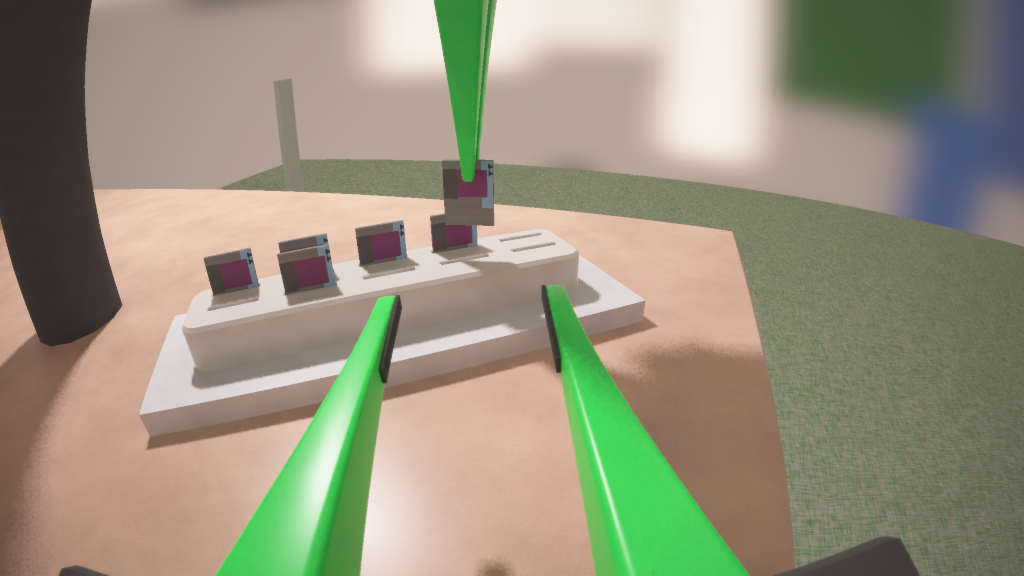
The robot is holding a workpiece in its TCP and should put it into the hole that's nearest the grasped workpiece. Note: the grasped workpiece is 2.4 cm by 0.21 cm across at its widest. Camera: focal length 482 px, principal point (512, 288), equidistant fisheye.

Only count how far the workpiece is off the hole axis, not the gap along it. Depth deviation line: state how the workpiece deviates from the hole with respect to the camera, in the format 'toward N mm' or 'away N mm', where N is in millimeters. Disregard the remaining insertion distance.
away 4 mm

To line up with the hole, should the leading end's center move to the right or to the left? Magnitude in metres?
left, 0.003 m

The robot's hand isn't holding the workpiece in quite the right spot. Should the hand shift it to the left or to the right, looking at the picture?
It should shift it to the left.

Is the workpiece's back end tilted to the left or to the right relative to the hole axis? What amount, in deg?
0°

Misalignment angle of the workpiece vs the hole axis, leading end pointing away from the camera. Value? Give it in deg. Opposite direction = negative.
0

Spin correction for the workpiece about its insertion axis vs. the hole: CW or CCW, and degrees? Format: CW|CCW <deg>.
CCW 31

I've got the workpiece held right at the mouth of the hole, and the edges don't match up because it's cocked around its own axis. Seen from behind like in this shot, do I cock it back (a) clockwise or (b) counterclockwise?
b

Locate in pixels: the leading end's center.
(469, 224)

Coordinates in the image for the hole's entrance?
(465, 259)

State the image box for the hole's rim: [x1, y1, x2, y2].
[439, 253, 490, 264]

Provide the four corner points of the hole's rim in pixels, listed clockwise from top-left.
(439, 262), (487, 253), (490, 255), (441, 264)

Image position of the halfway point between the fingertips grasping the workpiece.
(470, 178)

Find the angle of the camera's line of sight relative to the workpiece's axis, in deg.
72°

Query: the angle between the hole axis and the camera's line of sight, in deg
67°

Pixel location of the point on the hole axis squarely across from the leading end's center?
(463, 228)

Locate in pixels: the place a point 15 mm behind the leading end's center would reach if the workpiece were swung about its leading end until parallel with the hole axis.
(468, 195)

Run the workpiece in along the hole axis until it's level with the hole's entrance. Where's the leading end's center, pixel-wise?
(471, 255)
